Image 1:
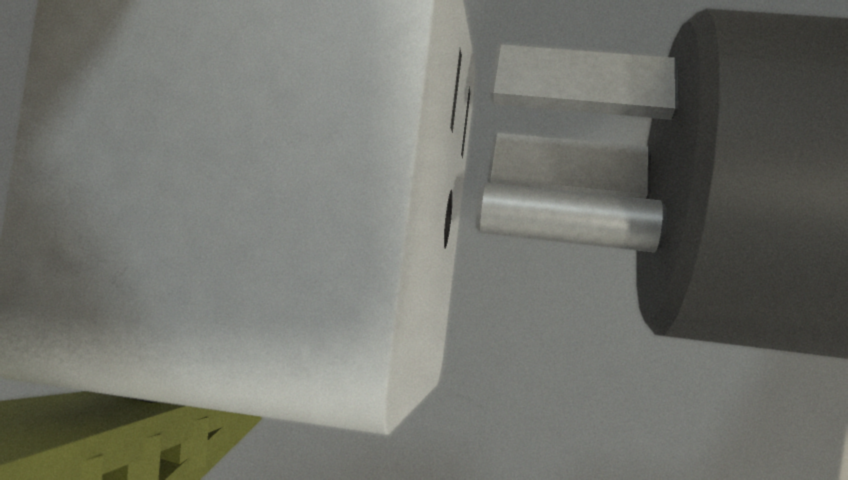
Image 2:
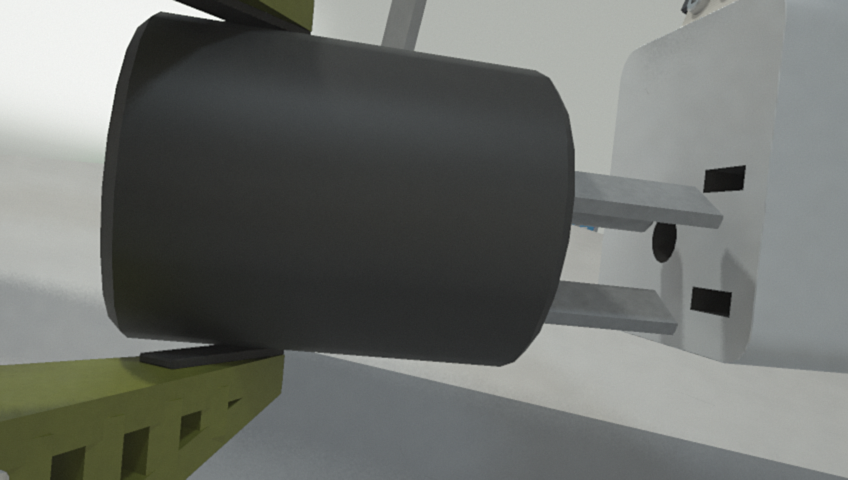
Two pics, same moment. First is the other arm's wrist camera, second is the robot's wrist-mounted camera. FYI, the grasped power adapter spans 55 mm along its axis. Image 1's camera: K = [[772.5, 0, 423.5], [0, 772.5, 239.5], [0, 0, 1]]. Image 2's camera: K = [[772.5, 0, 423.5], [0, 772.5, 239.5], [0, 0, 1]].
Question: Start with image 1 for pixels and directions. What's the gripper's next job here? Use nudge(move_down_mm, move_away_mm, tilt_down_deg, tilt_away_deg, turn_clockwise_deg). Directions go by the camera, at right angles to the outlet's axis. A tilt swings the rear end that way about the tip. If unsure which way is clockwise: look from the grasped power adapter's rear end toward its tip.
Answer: nudge(0.4, -0.1, 0, 0, -29)
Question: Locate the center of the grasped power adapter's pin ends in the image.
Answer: (485, 158)
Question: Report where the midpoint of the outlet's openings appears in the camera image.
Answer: (455, 159)
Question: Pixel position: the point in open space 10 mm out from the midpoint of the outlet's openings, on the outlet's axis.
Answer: (558, 169)
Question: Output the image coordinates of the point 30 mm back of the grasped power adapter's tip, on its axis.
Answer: (810, 190)
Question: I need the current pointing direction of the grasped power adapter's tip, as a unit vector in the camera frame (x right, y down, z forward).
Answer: [-0.99, -0.11, 0.13]
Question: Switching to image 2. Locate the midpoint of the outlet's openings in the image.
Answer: (690, 239)
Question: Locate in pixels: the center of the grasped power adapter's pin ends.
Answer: (668, 237)
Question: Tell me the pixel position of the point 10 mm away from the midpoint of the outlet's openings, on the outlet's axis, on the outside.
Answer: (606, 229)
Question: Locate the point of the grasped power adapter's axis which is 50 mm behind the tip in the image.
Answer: (194, 181)
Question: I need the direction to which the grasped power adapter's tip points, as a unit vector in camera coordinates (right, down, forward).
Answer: [0.98, 0.11, 0.19]
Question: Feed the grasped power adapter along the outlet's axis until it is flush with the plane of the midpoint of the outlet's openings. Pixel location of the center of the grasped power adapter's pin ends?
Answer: (692, 240)
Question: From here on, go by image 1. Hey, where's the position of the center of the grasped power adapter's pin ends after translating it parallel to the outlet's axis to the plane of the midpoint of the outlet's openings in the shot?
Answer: (455, 155)
